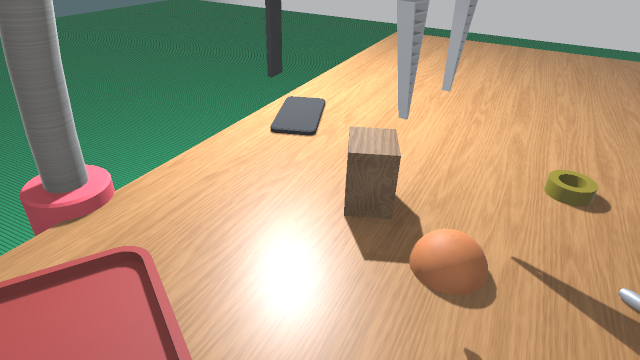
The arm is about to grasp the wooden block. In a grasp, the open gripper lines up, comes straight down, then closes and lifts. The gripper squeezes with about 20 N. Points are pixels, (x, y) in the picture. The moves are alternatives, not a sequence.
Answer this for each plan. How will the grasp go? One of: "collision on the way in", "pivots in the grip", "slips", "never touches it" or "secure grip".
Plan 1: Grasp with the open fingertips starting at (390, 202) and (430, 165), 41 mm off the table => never touches it
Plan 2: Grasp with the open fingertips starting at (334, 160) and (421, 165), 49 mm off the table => secure grip
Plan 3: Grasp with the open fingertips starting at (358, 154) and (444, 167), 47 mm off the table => collision on the way in
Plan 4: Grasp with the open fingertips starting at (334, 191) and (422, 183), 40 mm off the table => slips
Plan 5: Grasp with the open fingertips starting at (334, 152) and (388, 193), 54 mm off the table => slips
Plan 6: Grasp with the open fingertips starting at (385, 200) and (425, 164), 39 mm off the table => slips
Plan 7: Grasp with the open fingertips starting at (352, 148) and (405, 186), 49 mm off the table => secure grip
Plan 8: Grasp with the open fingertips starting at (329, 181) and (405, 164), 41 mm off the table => secure grip
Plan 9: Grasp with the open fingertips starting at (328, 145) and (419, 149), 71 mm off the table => secure grip
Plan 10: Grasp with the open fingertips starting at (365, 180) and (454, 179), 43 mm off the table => collision on the way in
